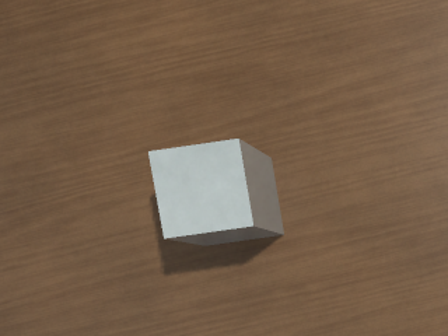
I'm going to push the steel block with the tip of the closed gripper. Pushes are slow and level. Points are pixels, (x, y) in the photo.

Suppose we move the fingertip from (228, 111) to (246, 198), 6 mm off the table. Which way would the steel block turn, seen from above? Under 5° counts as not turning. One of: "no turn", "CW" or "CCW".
CW
